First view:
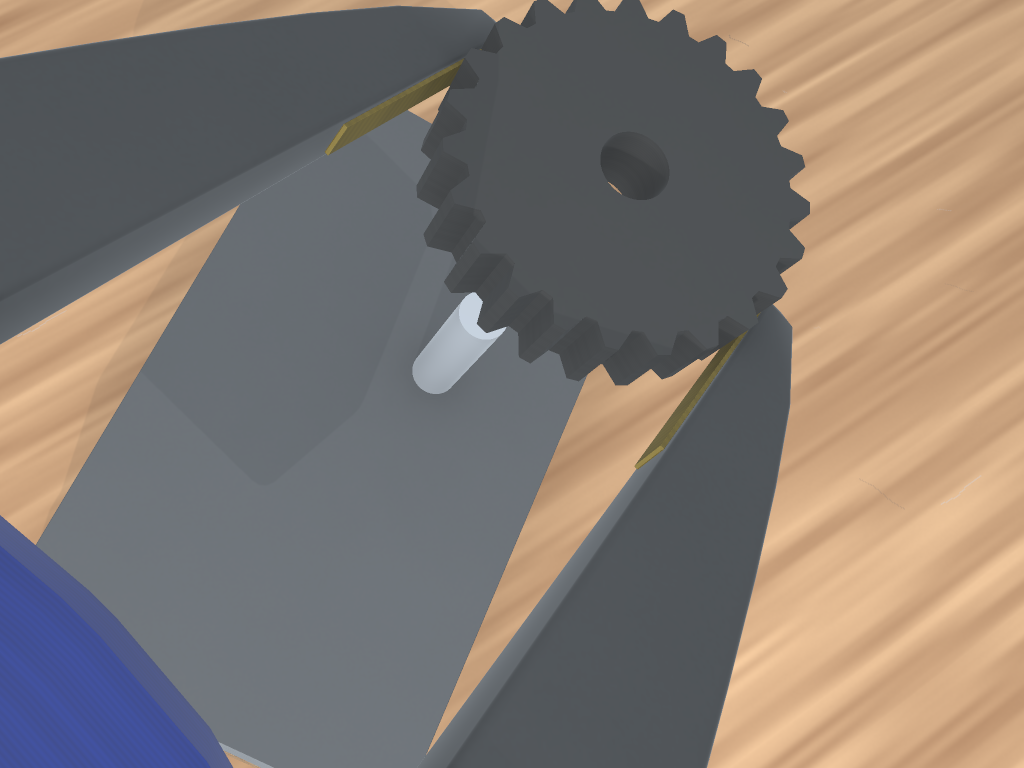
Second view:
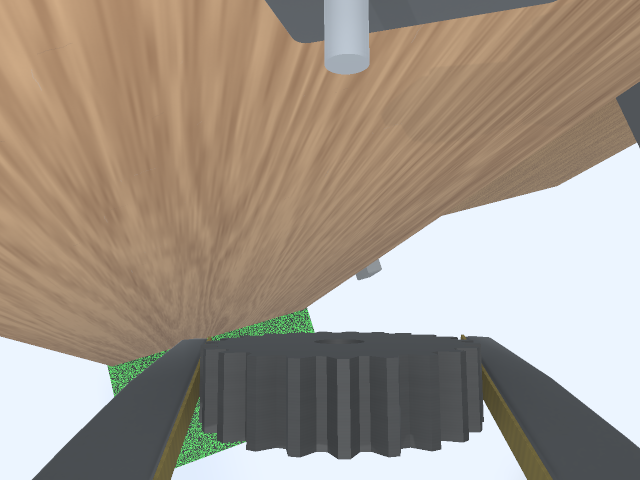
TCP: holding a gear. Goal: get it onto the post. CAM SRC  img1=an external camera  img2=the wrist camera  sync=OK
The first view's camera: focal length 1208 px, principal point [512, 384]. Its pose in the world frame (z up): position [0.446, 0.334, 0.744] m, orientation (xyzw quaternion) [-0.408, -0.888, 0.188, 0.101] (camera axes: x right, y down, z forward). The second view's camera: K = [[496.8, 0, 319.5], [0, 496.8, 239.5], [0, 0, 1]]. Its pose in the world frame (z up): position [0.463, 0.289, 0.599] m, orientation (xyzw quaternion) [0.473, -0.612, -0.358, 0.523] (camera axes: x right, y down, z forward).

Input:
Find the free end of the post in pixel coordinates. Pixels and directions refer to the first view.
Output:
[483, 315]
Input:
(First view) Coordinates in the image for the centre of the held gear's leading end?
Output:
[596, 208]
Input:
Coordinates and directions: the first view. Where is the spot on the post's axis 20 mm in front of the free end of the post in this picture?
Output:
[517, 275]
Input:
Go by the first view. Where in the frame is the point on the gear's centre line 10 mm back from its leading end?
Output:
[624, 177]
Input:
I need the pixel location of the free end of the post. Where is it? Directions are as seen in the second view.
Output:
[346, 64]
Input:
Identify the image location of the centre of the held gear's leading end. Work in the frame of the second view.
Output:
[339, 341]
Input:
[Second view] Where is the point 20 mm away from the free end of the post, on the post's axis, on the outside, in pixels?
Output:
[348, 155]
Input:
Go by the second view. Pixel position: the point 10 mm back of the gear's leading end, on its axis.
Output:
[339, 394]
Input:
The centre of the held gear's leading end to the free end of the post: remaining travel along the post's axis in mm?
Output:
58.1 mm
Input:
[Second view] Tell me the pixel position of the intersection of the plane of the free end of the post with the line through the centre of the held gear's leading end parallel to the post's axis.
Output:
[336, 54]
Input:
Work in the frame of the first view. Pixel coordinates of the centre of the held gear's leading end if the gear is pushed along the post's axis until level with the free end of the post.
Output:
[478, 339]
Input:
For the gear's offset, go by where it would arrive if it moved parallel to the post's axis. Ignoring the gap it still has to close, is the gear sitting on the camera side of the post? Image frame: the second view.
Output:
Yes
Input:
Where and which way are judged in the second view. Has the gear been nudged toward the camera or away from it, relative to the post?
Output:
Toward it
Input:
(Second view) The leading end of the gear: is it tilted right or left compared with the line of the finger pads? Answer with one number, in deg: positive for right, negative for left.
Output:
0
